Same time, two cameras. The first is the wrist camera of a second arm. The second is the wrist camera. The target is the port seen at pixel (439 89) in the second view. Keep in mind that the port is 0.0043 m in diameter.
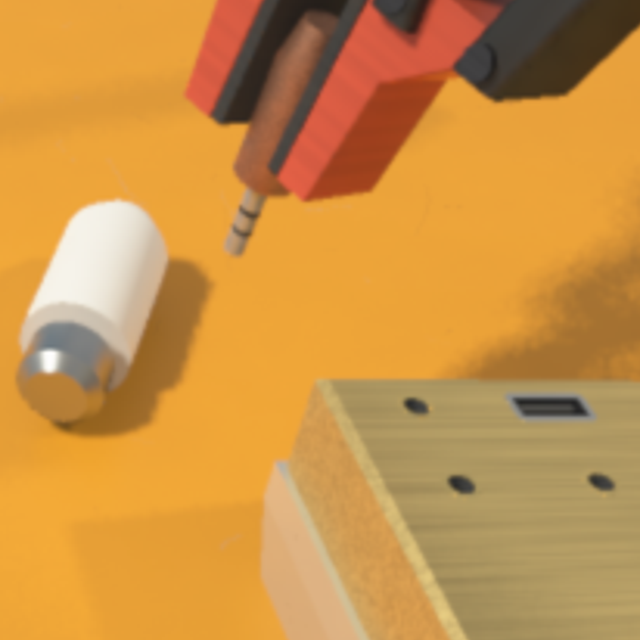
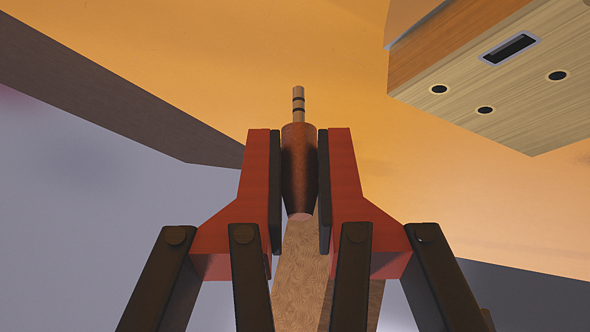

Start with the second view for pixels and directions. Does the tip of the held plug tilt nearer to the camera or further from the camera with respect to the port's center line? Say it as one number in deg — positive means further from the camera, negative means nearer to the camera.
1.0
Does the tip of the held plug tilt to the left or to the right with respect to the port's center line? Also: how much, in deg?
left, 7.7°
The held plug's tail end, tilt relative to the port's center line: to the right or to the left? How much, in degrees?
right, 7.7°
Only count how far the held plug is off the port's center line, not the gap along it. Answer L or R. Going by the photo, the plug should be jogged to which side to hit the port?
R
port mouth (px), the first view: (416, 406)
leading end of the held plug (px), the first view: (232, 252)
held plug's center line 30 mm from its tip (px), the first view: (302, 82)
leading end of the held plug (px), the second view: (298, 87)
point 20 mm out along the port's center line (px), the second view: (438, 152)
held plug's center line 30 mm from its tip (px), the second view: (299, 183)
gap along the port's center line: 4 mm
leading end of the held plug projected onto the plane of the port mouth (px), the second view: (300, 76)
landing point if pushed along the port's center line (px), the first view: (227, 272)
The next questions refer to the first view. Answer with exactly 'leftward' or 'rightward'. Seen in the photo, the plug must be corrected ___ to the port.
rightward
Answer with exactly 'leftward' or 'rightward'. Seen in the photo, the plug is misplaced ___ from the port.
leftward
